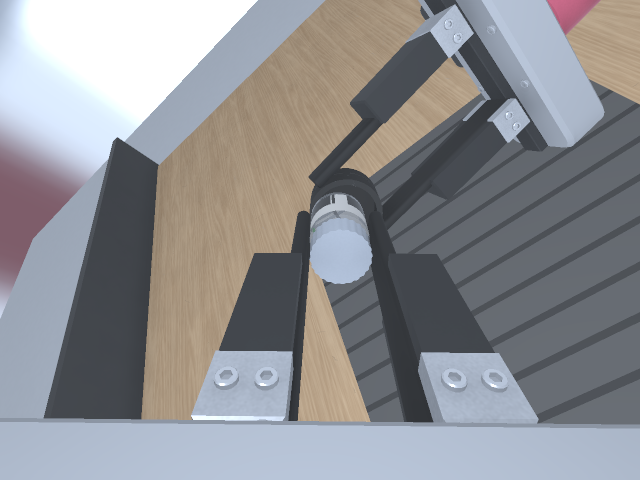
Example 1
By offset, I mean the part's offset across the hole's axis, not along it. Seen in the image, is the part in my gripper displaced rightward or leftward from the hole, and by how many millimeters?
Leftward, 4.7 mm
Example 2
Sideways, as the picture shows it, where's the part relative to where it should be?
Too far left
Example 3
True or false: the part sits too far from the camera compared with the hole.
False
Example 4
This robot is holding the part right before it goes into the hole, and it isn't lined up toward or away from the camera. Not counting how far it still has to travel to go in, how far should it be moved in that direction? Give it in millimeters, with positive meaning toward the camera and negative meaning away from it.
-4.5 mm
